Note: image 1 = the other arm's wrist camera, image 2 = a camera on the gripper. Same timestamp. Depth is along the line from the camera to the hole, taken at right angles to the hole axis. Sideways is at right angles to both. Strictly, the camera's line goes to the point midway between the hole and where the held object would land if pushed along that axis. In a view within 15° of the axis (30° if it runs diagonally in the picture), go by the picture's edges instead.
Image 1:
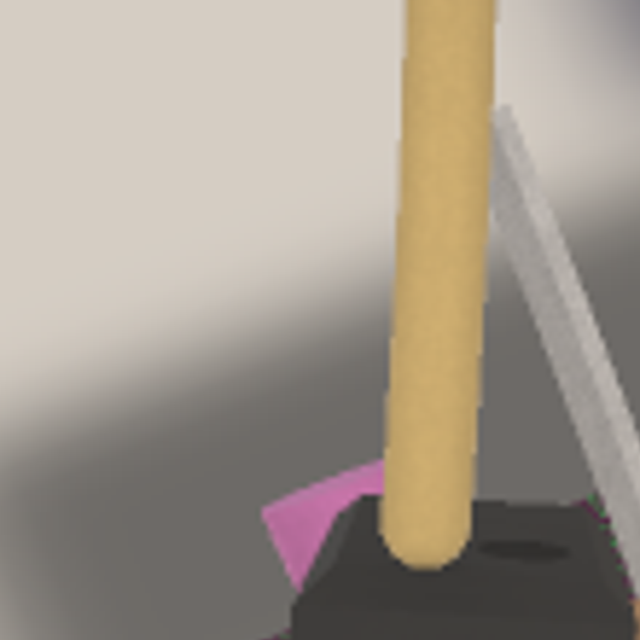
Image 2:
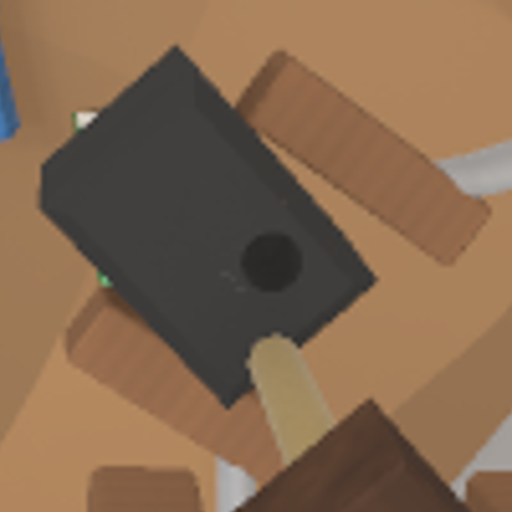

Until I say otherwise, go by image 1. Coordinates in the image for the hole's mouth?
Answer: (524, 550)

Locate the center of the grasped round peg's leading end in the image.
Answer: (423, 566)

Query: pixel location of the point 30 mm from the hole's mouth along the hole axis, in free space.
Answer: (546, 95)

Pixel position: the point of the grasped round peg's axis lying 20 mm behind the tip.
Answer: (441, 245)

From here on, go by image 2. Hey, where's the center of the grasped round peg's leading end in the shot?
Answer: (272, 355)

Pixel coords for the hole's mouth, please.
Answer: (272, 262)

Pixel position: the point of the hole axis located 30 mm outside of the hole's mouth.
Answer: (317, 351)

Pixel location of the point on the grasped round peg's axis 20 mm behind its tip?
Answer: (299, 418)

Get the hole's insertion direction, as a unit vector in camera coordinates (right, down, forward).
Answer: [0.01, -0.25, 0.97]

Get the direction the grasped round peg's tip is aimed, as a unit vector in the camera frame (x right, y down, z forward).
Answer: [0.01, -0.24, 0.97]

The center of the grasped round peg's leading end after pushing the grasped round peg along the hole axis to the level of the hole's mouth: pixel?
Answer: (272, 354)

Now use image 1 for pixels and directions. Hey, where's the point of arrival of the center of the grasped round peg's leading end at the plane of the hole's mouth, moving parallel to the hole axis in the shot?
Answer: (422, 569)

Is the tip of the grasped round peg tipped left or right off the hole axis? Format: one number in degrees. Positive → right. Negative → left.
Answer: -1

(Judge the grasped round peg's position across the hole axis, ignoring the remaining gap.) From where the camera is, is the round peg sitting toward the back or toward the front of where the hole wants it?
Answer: front

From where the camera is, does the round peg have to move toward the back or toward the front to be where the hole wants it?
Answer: back

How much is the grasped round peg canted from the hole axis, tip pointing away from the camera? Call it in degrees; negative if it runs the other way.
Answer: -1
